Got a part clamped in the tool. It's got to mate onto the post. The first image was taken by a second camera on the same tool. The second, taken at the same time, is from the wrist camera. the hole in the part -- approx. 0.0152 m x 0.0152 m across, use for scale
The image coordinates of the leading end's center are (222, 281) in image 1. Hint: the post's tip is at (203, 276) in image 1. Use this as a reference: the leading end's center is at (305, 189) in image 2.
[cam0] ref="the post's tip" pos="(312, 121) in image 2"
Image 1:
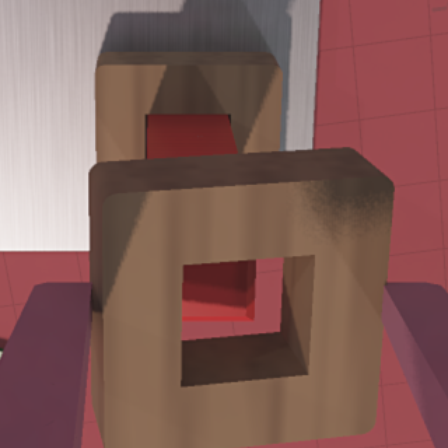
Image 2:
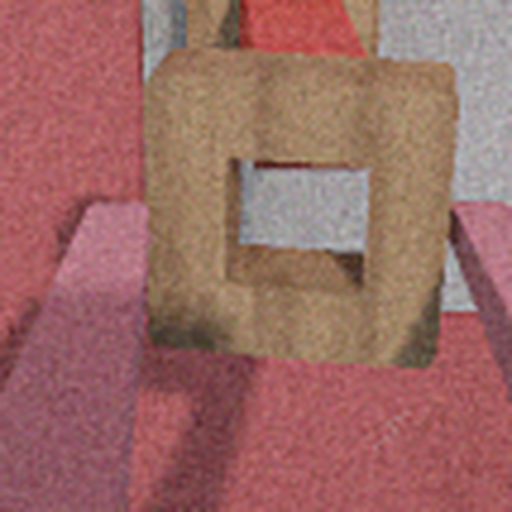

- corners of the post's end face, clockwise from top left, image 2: (266, 76), (361, 76), (357, 164), (265, 164)
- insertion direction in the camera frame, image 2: [0.00, -0.31, 0.95]
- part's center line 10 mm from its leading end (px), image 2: (296, 224)
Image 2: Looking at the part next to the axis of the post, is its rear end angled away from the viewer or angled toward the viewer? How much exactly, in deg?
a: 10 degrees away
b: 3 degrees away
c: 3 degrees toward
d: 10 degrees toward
c
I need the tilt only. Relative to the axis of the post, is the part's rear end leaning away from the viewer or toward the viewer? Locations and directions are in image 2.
toward
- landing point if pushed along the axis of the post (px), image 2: (298, 153)
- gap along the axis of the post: 11 mm
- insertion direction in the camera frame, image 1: [0.00, -0.31, 0.95]
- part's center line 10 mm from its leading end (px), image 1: (245, 318)
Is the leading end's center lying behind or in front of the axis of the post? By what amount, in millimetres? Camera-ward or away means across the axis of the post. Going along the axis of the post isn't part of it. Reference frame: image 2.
4 mm behind
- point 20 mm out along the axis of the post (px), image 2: (329, 185)
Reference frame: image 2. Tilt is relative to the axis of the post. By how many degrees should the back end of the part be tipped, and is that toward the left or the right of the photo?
10°, toward the right.
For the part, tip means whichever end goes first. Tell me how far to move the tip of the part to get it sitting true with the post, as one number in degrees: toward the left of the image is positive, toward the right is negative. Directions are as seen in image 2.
10°
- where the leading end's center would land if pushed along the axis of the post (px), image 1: (216, 246)
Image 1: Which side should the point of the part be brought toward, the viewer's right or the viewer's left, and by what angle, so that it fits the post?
The viewer's right, 10°
